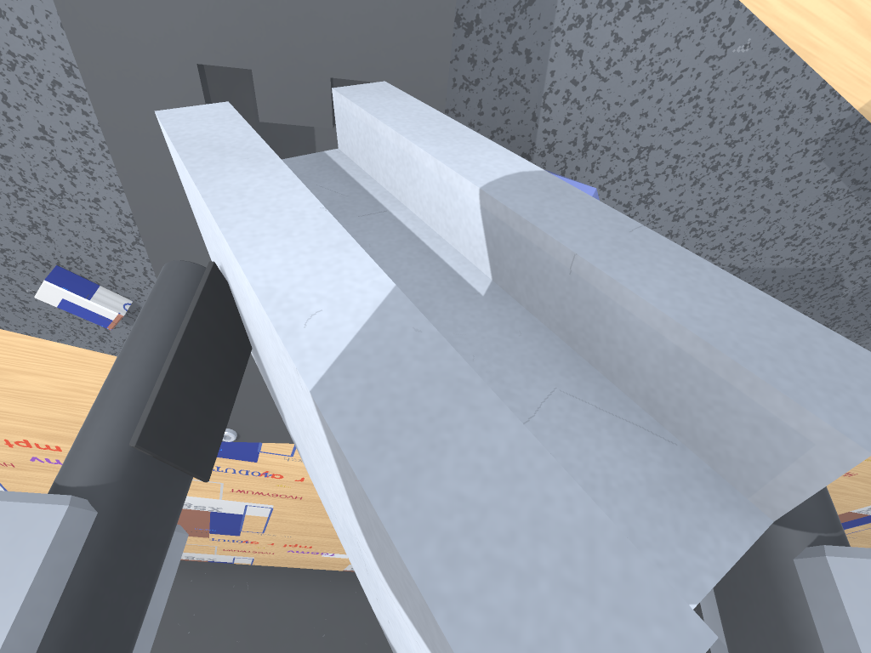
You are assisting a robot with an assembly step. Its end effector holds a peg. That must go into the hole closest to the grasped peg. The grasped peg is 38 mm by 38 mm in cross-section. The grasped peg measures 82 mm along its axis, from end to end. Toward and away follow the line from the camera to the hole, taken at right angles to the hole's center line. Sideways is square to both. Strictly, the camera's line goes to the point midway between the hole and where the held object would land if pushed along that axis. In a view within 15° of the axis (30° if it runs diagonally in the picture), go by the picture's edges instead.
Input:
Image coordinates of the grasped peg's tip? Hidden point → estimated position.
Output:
(302, 200)

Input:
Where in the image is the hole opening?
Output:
(300, 164)

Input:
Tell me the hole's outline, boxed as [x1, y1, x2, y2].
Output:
[201, 65, 382, 240]

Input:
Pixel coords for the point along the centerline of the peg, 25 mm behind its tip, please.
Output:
(359, 267)

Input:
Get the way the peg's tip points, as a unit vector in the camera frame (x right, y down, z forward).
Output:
[-0.55, -0.60, 0.58]

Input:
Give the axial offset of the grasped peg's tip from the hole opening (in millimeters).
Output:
25.3

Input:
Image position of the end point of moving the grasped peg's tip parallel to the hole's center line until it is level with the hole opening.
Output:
(323, 157)

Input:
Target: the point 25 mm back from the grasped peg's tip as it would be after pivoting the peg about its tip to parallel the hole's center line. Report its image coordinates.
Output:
(268, 269)

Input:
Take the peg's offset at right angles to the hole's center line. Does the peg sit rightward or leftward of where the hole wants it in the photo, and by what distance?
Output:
Rightward, 3.7 mm

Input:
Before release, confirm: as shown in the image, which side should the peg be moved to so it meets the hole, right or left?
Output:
Left

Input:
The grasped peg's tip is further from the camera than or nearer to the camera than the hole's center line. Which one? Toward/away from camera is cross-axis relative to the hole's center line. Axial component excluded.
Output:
Nearer

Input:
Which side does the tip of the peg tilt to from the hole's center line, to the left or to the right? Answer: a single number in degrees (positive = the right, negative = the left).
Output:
-28

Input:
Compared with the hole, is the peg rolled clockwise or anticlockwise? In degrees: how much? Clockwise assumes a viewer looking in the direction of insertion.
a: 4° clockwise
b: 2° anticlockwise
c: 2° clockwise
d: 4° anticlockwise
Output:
d

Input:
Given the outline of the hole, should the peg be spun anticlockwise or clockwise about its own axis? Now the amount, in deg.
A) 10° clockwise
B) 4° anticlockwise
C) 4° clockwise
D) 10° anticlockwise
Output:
C

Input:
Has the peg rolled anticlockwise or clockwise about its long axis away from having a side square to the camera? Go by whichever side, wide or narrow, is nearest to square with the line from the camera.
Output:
Clockwise
